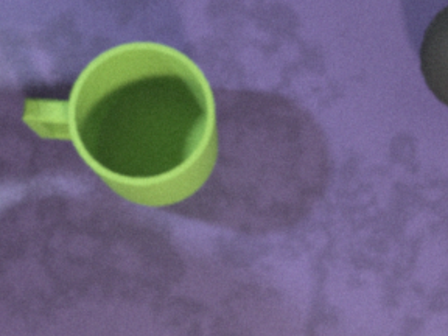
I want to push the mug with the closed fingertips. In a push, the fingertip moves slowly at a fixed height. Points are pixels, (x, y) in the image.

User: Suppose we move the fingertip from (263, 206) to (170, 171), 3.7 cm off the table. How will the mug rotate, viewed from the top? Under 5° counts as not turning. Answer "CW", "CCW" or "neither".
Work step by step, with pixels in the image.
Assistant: In the image, it goes mostly left.
The center of mass is at (139, 130).
The push's line passes below the center of mass.
Pushing left, below the center of mass, turns it clockwise.
Answer: CW
